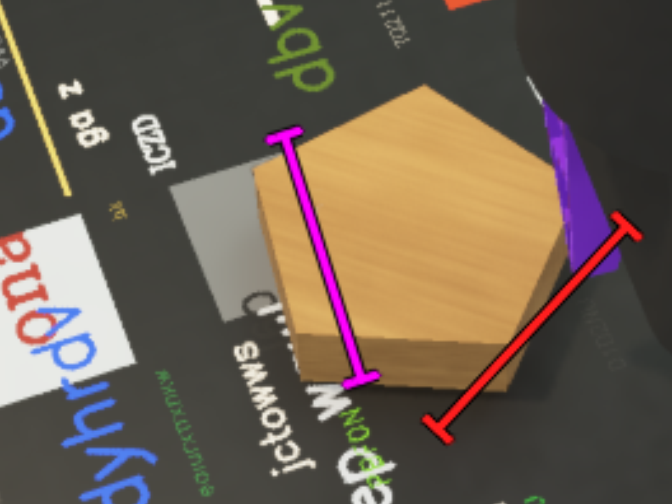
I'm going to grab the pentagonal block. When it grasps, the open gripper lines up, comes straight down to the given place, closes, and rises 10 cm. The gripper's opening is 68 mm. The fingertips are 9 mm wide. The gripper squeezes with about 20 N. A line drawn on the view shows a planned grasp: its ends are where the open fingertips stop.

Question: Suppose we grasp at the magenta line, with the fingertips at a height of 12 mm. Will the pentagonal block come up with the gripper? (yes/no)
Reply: yes
